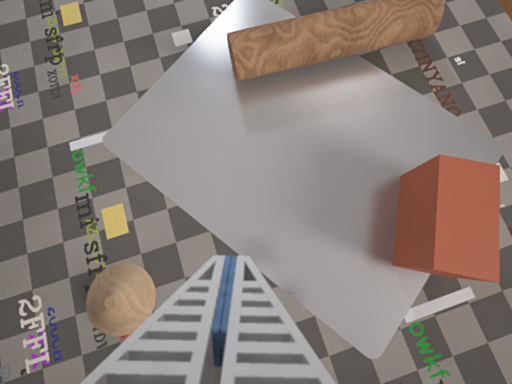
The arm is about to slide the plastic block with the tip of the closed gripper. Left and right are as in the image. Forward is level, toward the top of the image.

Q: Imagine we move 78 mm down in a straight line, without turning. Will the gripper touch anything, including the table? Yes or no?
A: No
